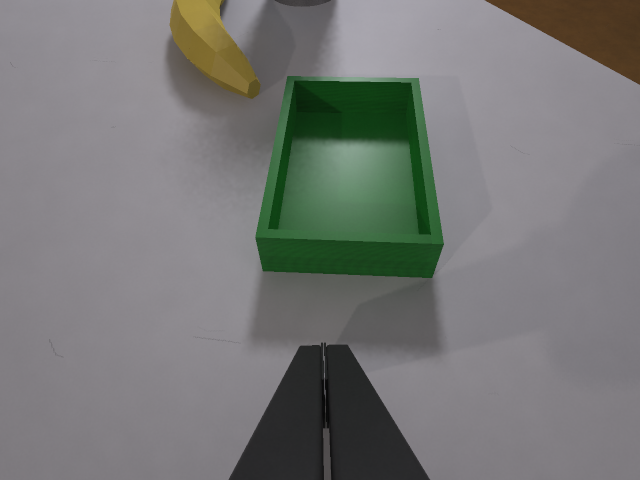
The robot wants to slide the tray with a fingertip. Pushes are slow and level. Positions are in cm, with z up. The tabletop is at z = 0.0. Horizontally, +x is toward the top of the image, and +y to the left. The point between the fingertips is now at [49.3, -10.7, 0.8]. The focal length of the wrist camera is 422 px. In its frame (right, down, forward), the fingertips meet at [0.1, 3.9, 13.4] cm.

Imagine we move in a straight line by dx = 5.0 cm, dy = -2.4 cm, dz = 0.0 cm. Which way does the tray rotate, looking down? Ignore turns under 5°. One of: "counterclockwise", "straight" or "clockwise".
counterclockwise

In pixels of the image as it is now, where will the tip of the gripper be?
[385, 239]

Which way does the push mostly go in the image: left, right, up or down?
up
